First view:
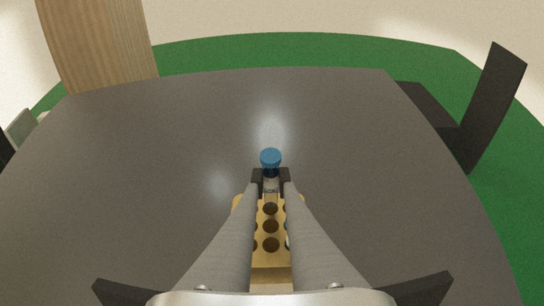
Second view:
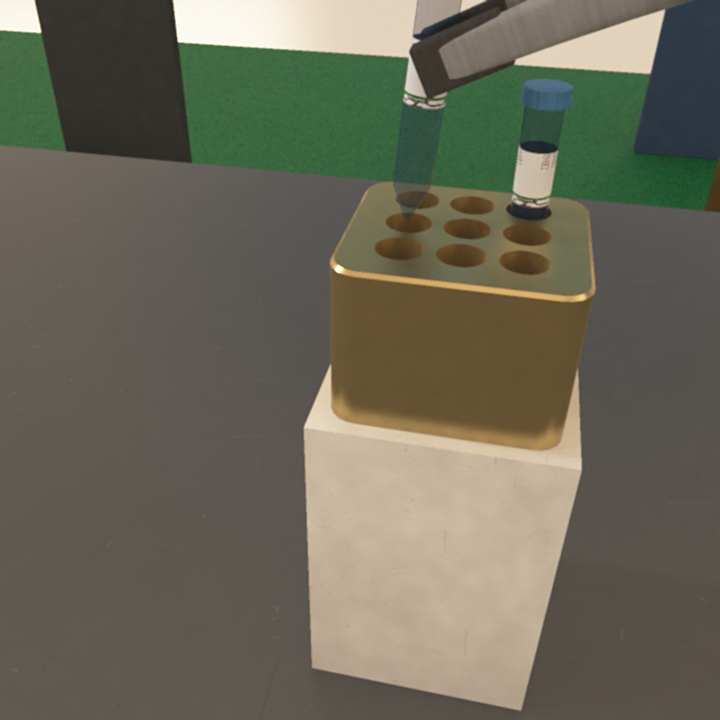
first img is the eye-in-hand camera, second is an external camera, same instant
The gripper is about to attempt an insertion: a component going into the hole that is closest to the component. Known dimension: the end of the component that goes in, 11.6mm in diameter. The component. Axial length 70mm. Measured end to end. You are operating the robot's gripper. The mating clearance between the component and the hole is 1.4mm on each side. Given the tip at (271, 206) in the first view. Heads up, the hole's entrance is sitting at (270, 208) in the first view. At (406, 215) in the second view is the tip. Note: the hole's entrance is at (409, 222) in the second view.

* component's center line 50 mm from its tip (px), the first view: (270, 173)
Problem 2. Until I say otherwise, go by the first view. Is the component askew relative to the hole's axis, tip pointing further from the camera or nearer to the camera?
further
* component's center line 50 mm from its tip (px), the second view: (432, 45)
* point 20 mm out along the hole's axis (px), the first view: (269, 195)
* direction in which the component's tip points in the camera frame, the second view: [-0.10, 0.81, 0.57]
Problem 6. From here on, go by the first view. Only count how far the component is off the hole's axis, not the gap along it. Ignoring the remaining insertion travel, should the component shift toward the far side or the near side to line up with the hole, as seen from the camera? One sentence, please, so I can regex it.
It should shift toward the near side.
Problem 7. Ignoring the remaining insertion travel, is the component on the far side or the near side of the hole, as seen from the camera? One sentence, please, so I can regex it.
It is on the far side.
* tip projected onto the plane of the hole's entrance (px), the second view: (406, 221)
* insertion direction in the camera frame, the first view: [0.03, 0.72, 0.69]
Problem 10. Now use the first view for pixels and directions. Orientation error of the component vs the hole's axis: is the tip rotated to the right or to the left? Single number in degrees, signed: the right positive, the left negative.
-1
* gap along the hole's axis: 1.7 mm
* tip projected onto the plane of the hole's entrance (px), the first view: (271, 207)
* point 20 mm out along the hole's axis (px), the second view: (412, 159)
